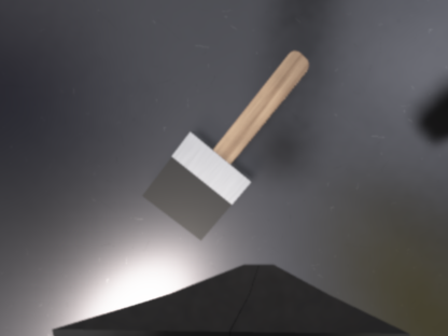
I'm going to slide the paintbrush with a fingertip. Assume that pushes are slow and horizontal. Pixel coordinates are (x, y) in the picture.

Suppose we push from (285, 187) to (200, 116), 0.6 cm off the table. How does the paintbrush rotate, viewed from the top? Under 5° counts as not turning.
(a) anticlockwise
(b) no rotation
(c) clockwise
a
